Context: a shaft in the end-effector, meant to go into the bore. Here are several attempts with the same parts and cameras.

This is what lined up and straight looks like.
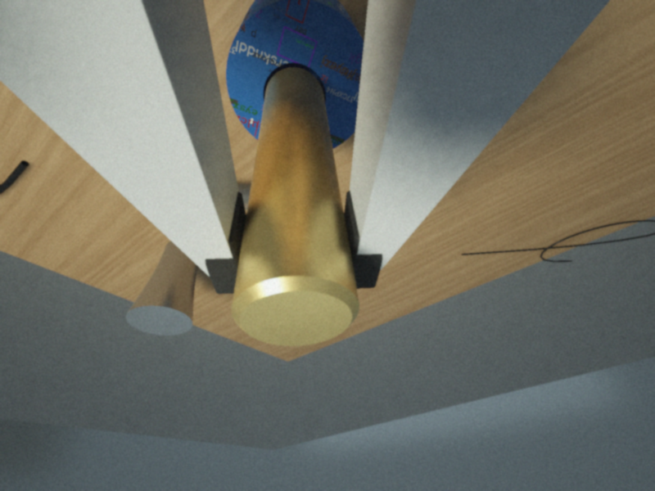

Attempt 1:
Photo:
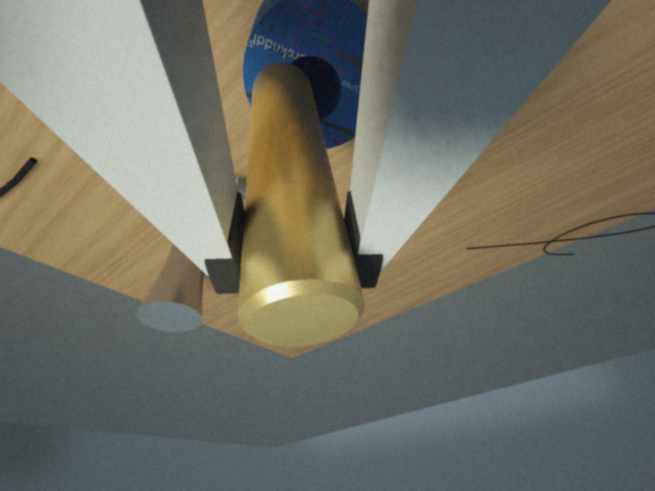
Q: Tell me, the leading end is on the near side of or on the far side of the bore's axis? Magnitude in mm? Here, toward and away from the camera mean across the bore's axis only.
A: 0 mm
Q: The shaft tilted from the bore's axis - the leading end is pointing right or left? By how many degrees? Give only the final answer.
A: Left, 3 deg
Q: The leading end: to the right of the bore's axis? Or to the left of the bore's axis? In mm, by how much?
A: Left, 14 mm
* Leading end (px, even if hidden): [282, 93]
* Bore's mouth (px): [310, 91]
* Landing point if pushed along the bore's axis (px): [282, 91]

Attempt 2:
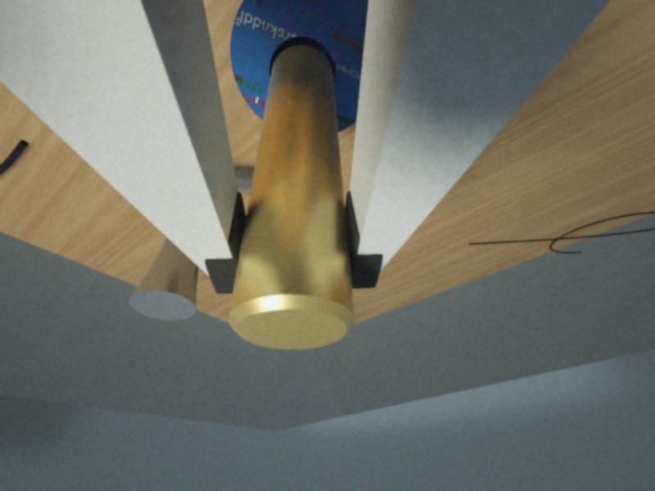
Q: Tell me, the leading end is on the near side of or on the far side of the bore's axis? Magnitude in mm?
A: Far side, 1 mm
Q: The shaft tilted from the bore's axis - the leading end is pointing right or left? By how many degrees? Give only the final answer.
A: Right, 1 deg
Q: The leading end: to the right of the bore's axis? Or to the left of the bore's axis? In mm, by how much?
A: 0 mm
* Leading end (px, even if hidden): [302, 77]
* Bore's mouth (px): [302, 75]
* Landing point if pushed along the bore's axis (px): [302, 76]

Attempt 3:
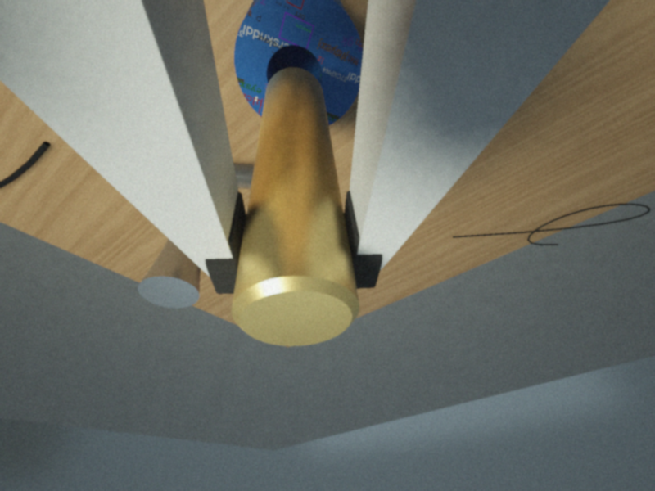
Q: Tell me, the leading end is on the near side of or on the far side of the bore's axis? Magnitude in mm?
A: 0 mm
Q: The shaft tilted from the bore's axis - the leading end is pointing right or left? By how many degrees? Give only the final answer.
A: 0 deg
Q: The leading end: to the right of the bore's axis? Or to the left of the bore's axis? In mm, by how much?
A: 0 mm
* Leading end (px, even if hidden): [294, 97]
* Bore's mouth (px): [294, 77]
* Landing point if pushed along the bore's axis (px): [294, 77]

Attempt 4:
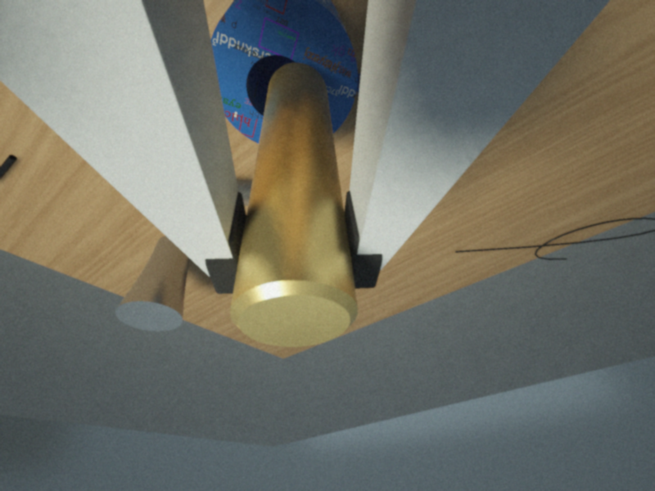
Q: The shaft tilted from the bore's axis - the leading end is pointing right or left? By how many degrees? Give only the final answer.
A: Right, 1 deg
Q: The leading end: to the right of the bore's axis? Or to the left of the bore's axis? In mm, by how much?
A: Right, 10 mm
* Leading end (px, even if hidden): [297, 93]
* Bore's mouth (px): [278, 90]
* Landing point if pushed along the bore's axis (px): [297, 92]

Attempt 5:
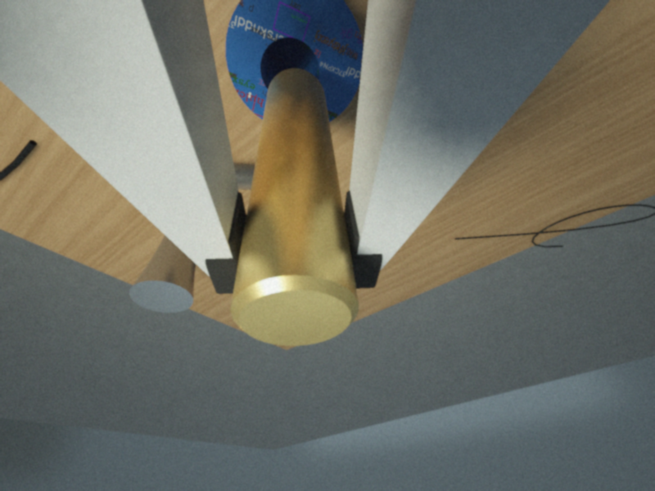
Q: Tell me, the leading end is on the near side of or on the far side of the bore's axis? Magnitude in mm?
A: Far side, 6 mm
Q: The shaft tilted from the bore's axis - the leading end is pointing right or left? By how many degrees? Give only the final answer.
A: 0 deg
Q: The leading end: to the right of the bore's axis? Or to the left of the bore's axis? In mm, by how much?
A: Right, 3 mm
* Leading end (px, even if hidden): [296, 98]
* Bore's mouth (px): [290, 72]
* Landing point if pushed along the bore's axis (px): [296, 83]

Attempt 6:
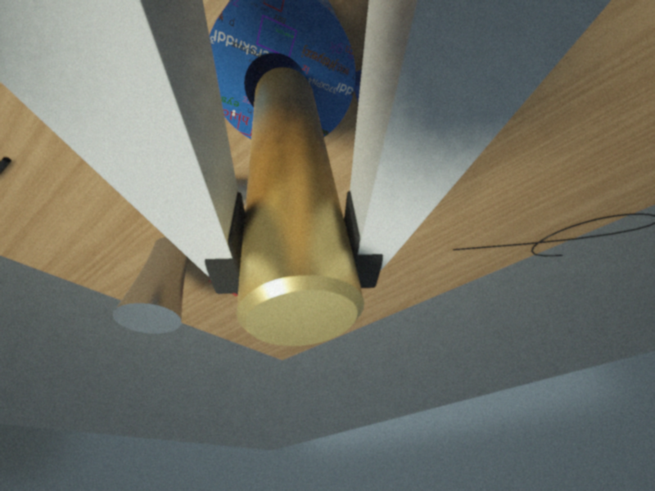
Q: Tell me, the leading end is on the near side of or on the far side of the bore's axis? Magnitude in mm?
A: Far side, 3 mm
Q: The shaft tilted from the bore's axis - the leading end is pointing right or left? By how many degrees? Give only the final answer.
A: Left, 2 deg
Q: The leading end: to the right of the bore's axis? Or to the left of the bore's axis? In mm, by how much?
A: Right, 4 mm
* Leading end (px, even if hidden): [284, 98]
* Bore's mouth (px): [276, 88]
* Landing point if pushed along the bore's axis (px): [284, 95]

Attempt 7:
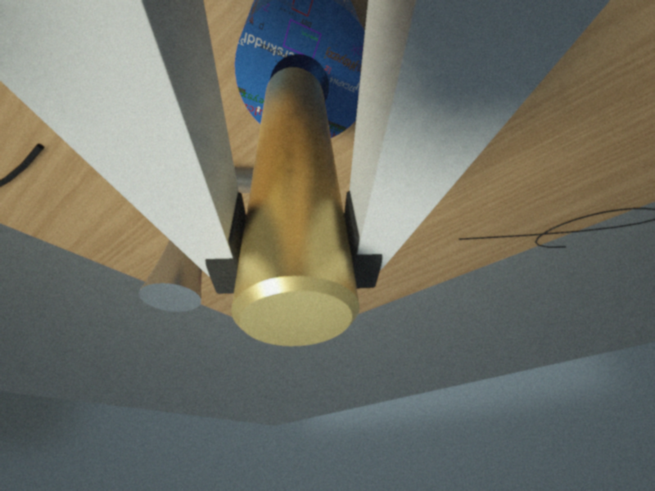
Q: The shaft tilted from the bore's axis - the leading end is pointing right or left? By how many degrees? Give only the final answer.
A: Left, 1 deg
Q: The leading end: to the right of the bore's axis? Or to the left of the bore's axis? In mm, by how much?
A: Left, 2 mm
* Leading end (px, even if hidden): [294, 97]
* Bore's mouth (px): [299, 87]
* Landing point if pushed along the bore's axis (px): [295, 87]
